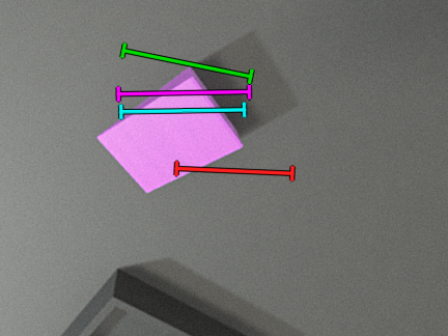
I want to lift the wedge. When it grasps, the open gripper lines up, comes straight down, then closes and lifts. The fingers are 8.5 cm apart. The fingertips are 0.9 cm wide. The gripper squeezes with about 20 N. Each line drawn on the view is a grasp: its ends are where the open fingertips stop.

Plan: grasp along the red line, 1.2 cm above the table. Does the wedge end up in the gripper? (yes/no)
no
